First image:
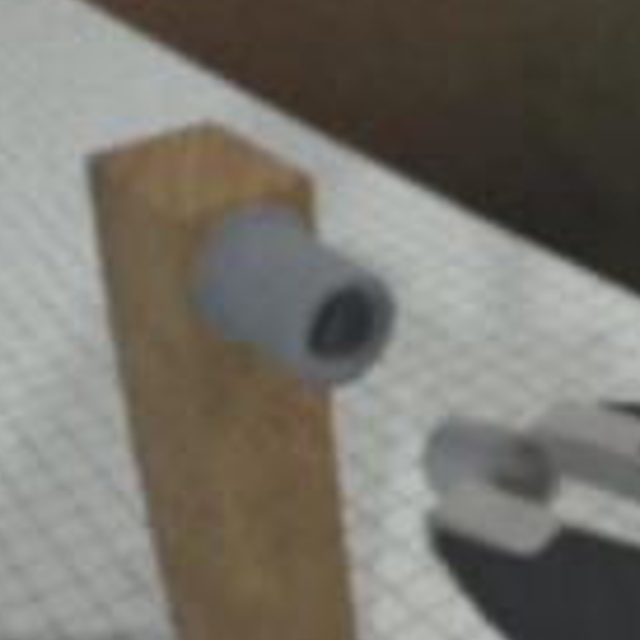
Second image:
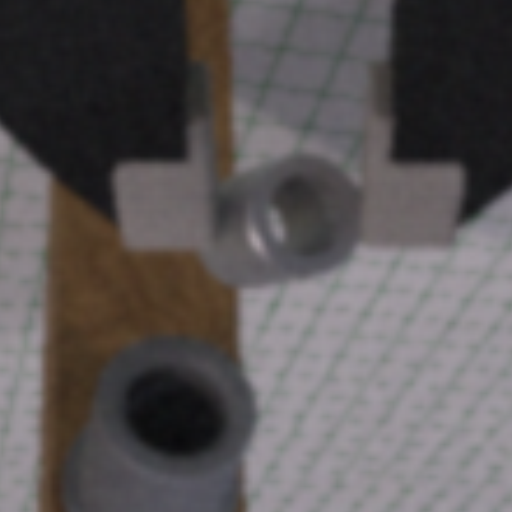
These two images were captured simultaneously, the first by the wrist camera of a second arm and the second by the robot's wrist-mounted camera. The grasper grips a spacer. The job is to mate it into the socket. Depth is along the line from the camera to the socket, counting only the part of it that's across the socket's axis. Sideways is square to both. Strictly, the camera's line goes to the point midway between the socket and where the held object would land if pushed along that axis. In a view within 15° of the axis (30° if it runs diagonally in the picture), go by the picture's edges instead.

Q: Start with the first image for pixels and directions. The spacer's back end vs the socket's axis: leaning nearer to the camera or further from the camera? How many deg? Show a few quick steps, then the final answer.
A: If it were straight, the spacer would be seen about 54° from end-on
It's seen about 28° from end-on
Its back end leans 54 - 28 = 26° nearer to the camera, so its leading end points further from the camera
Answer: nearer, 26°
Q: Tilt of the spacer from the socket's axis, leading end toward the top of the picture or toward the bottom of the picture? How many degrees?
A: down, 9°
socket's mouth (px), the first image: (346, 331)
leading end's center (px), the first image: (462, 459)
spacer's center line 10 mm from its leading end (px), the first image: (498, 468)
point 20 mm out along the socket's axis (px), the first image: (435, 386)
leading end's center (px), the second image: (248, 231)
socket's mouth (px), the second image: (177, 404)
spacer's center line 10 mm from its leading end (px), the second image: (283, 221)
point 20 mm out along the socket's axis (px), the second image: (205, 321)
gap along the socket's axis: 28.6 mm
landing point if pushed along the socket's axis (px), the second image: (202, 359)
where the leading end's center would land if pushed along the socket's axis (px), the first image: (333, 374)
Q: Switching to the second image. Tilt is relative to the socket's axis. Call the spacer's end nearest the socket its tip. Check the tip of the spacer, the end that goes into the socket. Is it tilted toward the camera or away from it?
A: Away from it
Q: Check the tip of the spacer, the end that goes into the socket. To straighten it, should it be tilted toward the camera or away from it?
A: Toward the camera
